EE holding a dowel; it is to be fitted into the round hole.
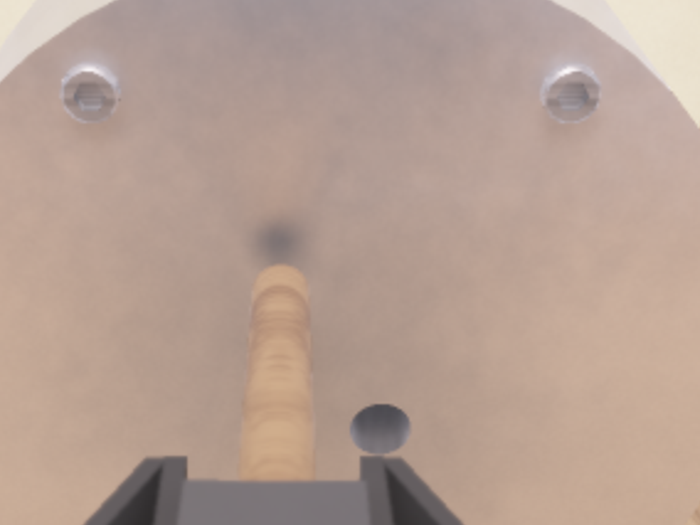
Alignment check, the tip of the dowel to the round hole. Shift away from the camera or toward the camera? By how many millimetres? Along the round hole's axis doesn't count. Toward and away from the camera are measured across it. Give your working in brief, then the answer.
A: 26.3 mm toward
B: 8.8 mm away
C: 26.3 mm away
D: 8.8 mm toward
Tip at [280, 292], round hole at [380, 429]
Gap along the axis ≈ 7.1 mm
Pushed straight in, it lands at [280, 266]
Its miss has a component of 170.0 px toward the camera
Scale that way ≈ 6.46 px/mm
Offset = 170.0 / 6.46 = 26.3 mm
So: C
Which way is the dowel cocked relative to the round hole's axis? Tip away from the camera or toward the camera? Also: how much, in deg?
away, 7°
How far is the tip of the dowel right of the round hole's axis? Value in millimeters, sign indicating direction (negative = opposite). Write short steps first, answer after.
Tip at [280, 292], round hole at [380, 429]
Gap along the axis ≈ 7.1 mm
Pushed straight in, it lands at [280, 266]
Its miss has a component of 87.5 px left
Scale that way ≈ 7.5 px/mm
Offset = 87.5 / 7.5 = 11.7 mm
So: -11.7
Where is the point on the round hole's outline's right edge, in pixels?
[410, 427]
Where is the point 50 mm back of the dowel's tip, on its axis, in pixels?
[276, 489]
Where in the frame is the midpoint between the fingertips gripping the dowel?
[273, 507]
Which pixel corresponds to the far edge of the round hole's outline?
[381, 454]
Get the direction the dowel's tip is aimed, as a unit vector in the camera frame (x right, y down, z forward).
[0.01, -0.44, 0.90]
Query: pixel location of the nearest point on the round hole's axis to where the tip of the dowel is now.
[384, 458]
